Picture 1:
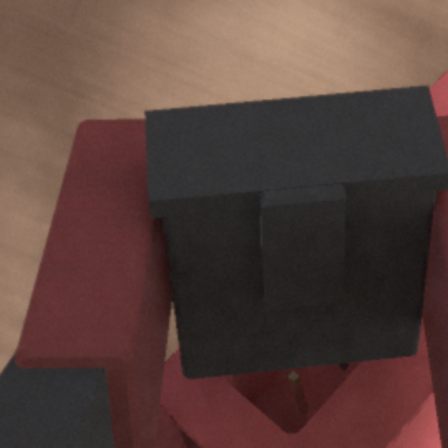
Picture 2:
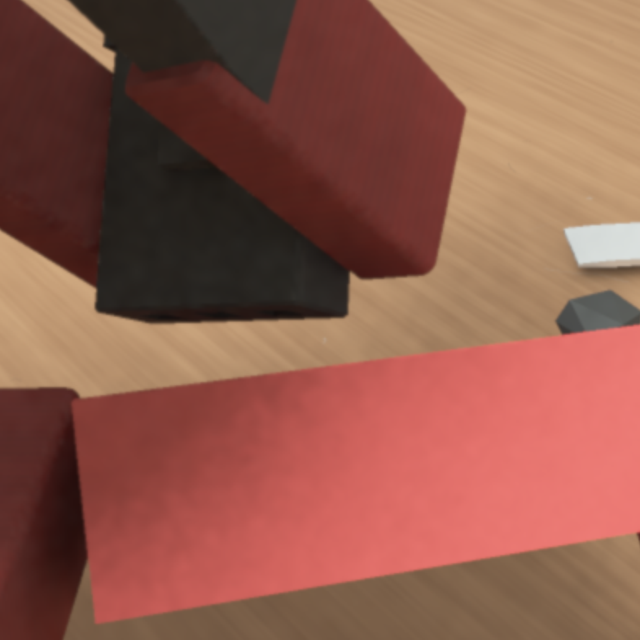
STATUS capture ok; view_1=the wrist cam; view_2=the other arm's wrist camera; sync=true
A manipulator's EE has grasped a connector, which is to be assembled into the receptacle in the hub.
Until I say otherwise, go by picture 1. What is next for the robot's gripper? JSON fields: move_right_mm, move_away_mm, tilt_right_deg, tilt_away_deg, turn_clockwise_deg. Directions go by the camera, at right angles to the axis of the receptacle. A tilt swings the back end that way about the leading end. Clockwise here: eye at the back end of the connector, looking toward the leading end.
{"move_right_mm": 3.5, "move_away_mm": 2.3, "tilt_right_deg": -8, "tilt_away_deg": -7, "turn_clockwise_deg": -40}
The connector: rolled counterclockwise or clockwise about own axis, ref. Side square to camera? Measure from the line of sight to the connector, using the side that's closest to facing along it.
counterclockwise
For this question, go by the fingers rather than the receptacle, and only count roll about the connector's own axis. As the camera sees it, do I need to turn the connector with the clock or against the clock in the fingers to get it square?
with
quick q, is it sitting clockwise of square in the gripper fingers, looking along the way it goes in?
no
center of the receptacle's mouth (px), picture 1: [333, 323]
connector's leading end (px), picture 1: [296, 328]
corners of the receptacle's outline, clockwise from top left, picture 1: [371, 219], [442, 270], [292, 439], [222, 377]
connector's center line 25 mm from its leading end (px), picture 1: [294, 147]
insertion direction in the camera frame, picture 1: [0.13, 0.61, 0.78]
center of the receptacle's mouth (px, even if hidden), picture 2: [276, 379]
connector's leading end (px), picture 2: [219, 315]
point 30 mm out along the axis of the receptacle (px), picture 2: [232, 37]
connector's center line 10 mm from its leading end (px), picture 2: [226, 199]
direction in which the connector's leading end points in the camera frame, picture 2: [-0.04, 0.98, -0.18]
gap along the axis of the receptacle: 6 mm
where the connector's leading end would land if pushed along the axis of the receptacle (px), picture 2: [227, 385]
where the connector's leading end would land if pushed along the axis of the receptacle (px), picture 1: [304, 354]
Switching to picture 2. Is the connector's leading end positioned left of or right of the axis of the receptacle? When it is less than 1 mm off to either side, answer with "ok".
left
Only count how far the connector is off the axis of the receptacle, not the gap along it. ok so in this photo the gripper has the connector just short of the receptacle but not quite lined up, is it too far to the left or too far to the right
too far to the left
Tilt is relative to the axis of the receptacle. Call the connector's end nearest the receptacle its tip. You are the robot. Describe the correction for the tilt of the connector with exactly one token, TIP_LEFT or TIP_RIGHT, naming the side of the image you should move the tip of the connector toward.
TIP_RIGHT
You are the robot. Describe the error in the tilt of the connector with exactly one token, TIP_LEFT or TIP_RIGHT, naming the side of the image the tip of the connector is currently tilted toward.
TIP_LEFT
